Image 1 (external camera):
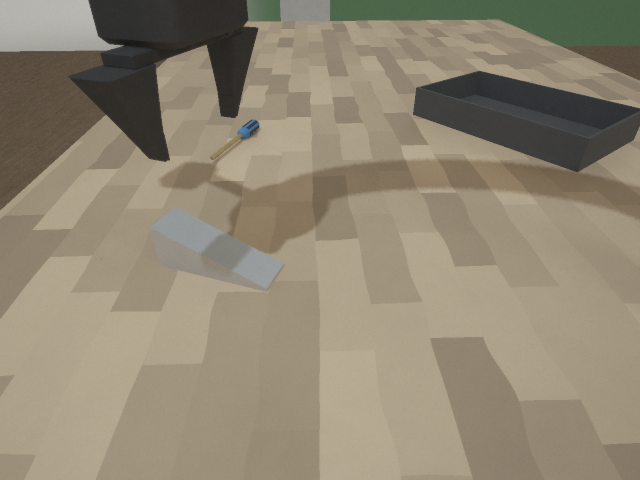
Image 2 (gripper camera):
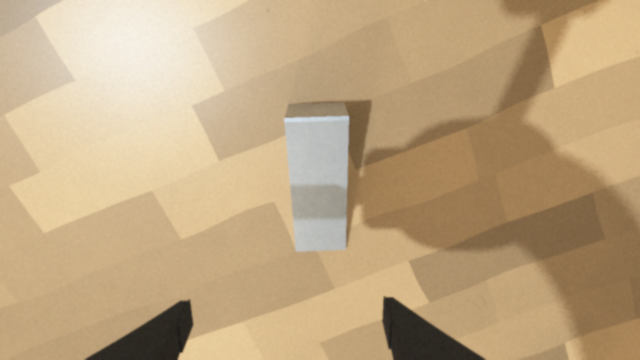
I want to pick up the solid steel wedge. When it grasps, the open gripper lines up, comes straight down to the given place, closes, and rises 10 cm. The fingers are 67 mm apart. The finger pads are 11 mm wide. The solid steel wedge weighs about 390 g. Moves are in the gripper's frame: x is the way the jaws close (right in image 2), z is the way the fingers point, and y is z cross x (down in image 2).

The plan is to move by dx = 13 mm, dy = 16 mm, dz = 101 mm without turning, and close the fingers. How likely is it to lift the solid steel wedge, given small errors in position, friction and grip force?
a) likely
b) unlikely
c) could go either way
c
